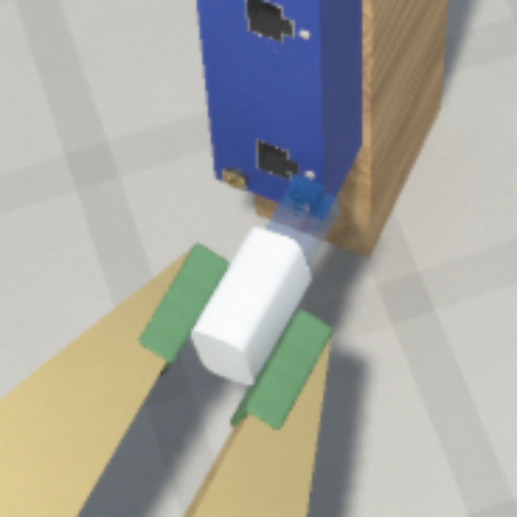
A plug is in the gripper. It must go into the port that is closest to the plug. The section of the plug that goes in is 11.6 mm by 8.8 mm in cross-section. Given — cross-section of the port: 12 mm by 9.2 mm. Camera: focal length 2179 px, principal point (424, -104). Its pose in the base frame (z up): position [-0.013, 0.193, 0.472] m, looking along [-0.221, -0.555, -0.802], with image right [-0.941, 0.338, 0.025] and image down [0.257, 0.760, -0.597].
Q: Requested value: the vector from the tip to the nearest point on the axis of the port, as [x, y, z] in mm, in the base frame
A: [8.9, -8.1, -2.1]
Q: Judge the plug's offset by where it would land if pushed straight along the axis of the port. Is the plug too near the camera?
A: Yes
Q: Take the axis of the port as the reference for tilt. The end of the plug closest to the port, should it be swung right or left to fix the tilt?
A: It should be swung left.
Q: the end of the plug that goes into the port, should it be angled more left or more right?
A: left
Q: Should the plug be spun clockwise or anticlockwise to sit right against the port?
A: clockwise
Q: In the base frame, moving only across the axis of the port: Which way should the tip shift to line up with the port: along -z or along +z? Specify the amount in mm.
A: 2.1 mm -z
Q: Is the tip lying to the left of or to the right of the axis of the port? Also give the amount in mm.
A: 11.2 mm right
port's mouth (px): (273, 159)
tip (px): (315, 195)
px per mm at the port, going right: 4.8
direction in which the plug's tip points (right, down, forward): [0.42, -0.71, 0.56]
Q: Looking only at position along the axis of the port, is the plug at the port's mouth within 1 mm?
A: no
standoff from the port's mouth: 5.2 mm
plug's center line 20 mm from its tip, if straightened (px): (274, 275)
